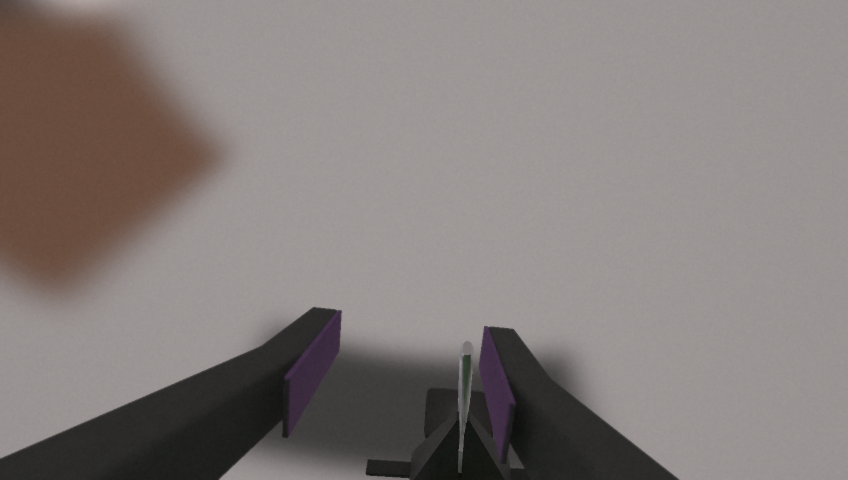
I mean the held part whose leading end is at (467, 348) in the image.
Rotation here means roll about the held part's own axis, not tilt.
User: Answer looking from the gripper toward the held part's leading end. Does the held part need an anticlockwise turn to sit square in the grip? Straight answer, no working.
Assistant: no
